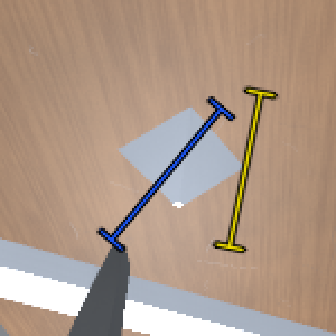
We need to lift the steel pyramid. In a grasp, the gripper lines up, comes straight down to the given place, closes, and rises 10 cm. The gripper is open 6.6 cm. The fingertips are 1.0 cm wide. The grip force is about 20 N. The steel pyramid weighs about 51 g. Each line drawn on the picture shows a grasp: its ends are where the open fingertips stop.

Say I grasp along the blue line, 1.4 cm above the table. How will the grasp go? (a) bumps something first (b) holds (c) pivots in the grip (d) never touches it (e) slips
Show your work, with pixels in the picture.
Open fingertips: [111, 240] and [221, 108]
Way in: clear.
The fingers overlap it by 0.6 cm from their tips.
They meet a corner or a slope.
That's too steep for friction to hold.
Answer: e
